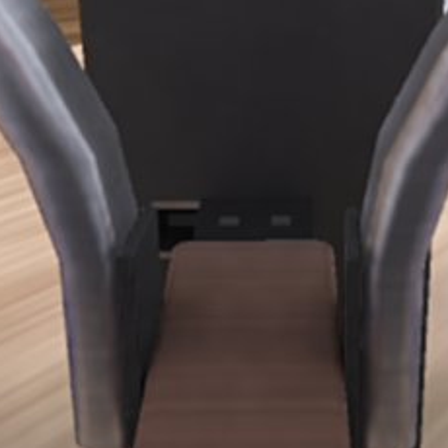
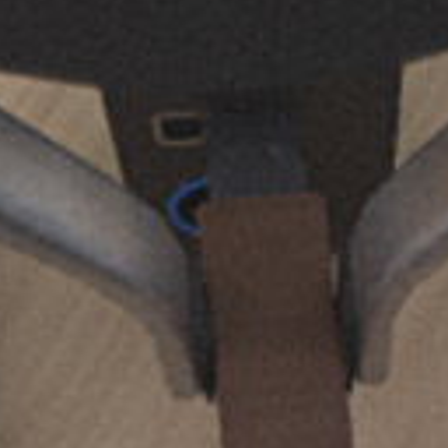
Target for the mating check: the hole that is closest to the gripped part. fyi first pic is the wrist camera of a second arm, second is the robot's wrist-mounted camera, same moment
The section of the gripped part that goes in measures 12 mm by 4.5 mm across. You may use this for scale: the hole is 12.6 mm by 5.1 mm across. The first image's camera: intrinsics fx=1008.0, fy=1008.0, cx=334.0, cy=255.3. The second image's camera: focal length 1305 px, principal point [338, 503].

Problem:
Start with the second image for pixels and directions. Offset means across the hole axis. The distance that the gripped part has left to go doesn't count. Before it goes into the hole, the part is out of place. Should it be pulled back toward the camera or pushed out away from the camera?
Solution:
Pushed out
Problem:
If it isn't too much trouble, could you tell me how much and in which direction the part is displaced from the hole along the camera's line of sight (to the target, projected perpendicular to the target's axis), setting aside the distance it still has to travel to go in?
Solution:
2.3 mm toward the camera
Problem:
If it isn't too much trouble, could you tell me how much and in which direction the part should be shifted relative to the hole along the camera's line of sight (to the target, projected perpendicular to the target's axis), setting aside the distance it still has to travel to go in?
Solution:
2.3 mm away from the camera
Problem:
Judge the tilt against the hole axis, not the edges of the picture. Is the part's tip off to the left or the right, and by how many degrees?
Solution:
The left, 3°
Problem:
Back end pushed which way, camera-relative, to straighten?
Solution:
Toward the camera.
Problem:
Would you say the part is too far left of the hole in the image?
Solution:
No
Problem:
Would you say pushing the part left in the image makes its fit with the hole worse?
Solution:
No
